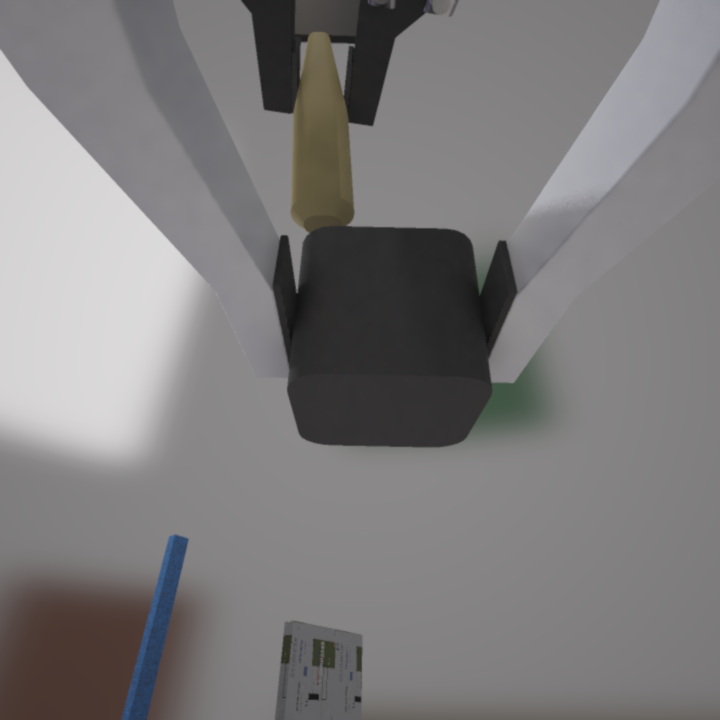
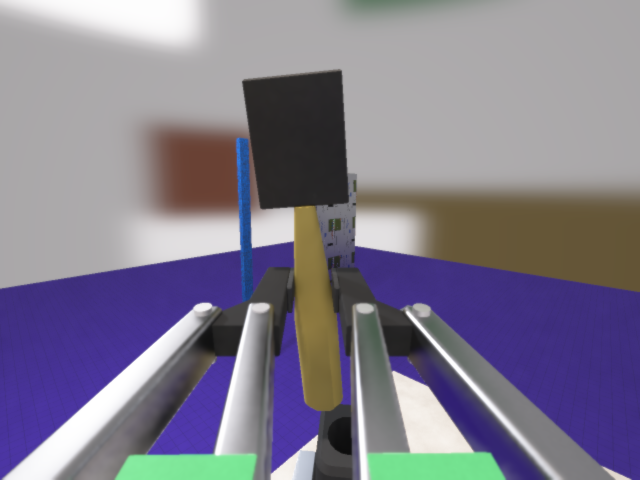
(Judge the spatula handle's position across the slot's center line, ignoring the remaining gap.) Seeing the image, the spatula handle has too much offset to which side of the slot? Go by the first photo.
The left
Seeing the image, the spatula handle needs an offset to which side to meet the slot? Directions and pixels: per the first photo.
The right
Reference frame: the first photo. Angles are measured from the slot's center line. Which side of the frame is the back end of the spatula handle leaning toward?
Left
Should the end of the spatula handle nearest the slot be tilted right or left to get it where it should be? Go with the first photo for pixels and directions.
left
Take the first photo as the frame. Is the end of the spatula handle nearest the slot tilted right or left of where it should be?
right
